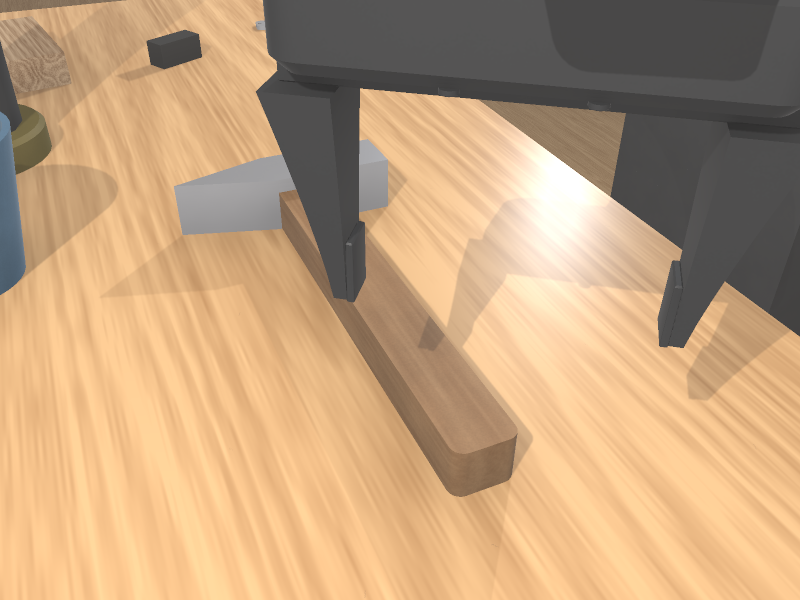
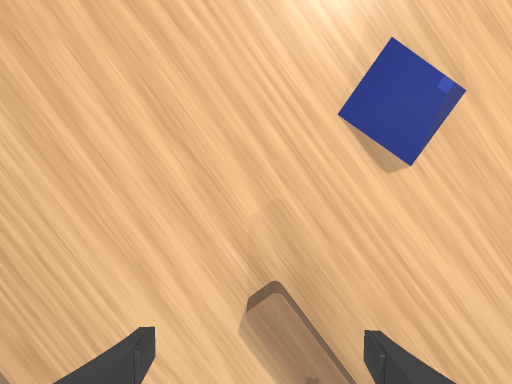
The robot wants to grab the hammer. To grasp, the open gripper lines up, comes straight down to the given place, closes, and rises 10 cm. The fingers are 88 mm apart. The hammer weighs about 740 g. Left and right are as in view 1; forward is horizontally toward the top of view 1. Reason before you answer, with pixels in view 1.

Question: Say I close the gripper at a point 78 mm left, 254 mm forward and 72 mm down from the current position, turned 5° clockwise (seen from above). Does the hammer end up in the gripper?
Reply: Open fingertips: (257, 146) and (390, 167)
Their height above the table: 17 mm
Way in: clear.
The fingers overlap it by 14 mm from their tips.
They meet a corner or a slope.
That's too steep for friction to hold.
Answer: No
